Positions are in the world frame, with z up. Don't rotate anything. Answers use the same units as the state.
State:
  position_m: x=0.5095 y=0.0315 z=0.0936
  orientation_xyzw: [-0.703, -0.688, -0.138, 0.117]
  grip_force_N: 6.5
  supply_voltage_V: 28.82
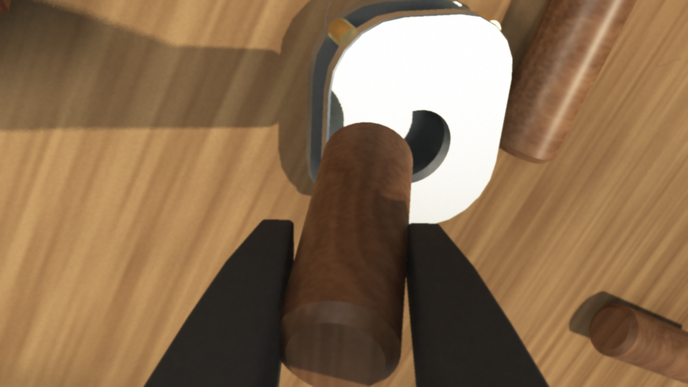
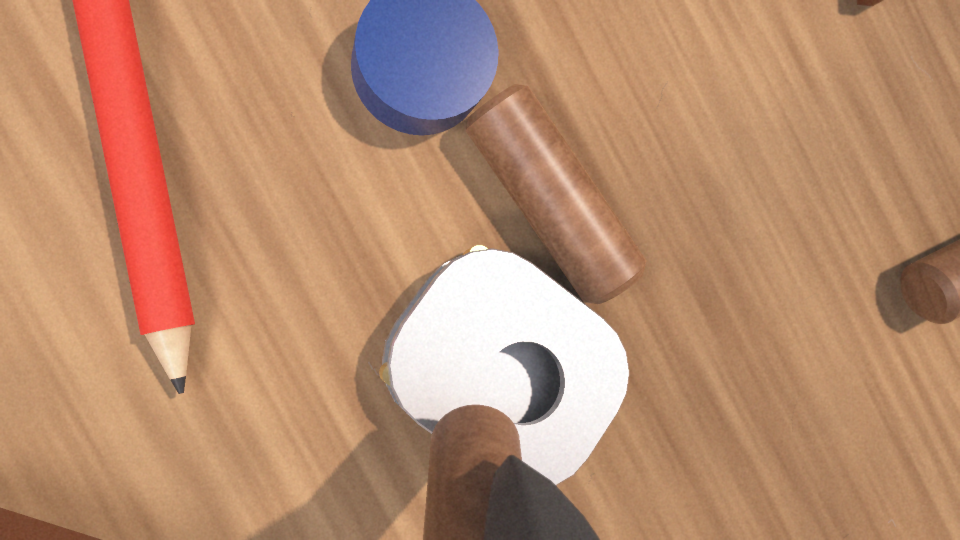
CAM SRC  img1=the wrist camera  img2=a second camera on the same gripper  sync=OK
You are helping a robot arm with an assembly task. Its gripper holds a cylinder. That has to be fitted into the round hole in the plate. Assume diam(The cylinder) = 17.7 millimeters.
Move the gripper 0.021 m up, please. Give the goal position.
x=0.5095 y=0.0315 z=0.1146

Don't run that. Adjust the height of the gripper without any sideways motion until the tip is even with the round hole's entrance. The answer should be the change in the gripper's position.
x=0.0000 y=0.0000 z=-0.0116
